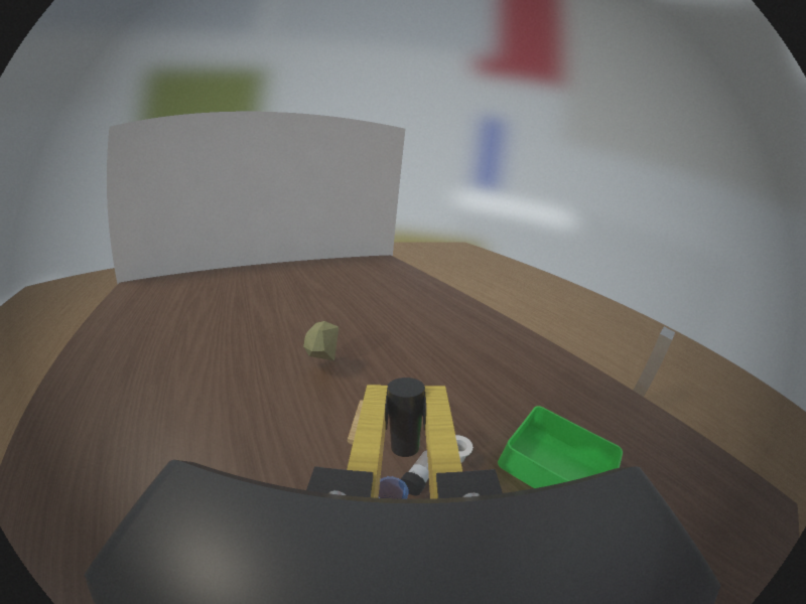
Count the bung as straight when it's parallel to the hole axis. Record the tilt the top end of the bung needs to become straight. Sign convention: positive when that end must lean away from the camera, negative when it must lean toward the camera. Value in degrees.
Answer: -6°
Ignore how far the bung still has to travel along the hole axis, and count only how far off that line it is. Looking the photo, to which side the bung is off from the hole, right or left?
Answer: Right
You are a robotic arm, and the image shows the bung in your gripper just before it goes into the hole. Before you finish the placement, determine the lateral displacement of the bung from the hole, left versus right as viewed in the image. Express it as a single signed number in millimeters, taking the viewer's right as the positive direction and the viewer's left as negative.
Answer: +4.0 mm
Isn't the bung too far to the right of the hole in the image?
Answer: Yes
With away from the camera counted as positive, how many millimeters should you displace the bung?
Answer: -11.7 mm
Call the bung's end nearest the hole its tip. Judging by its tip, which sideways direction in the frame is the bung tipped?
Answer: Right
